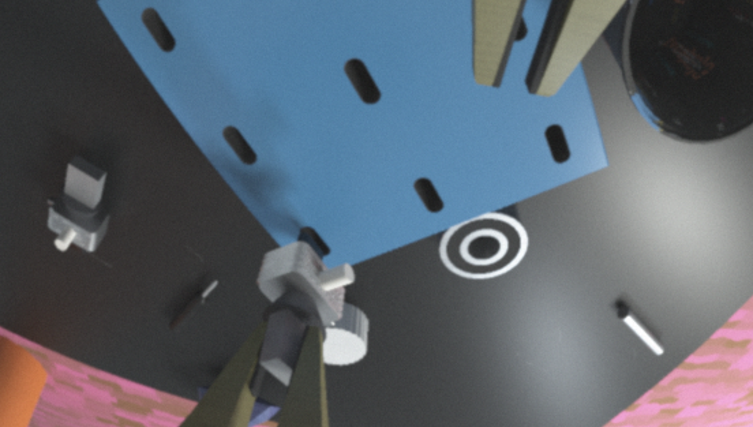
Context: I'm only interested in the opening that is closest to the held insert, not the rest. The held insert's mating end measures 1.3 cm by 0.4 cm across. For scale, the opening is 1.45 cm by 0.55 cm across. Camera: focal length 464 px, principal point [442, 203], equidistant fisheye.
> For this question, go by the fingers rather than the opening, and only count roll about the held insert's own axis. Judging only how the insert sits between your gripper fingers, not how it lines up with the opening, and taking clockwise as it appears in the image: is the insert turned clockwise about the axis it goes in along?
No
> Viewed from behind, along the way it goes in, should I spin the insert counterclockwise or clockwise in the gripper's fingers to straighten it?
clockwise
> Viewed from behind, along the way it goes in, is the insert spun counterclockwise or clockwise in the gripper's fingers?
counterclockwise
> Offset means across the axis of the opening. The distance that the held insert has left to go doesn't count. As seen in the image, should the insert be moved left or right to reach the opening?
Right
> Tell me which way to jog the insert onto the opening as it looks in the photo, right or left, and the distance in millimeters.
Right, 1.1 millimeters
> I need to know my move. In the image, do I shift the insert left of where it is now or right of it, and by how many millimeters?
Right of it, 1.1 mm
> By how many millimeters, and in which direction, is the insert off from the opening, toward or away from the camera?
1.3 mm toward the camera
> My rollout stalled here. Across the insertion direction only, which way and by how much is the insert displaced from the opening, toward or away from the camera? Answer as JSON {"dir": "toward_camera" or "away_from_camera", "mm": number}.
{"dir": "toward_camera", "mm": 1.3}
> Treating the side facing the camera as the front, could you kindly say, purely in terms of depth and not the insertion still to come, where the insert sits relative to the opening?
In front of it
